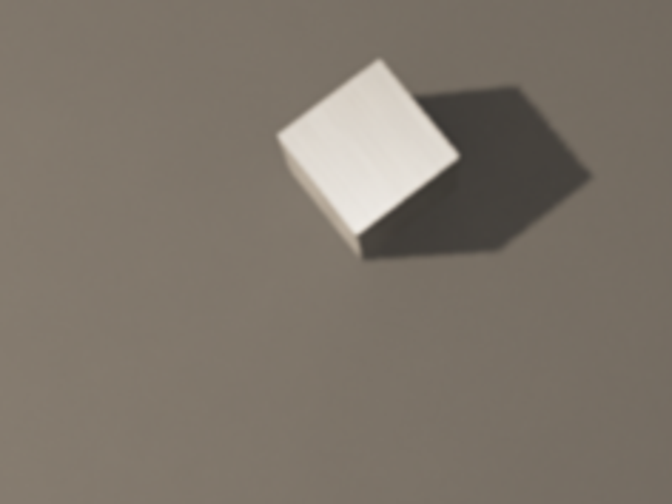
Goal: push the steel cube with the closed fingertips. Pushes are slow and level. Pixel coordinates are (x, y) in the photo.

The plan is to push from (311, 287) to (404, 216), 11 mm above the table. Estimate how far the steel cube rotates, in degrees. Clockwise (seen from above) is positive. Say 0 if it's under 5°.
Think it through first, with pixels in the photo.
In the photo, it goes mostly right.
The center of mass is at (370, 163). Projected to the push's height, it's at (371, 168).
The push's line passes below the center of mass.
Pushing right, below the center of mass, turns it counterclockwise.
Answer: -48
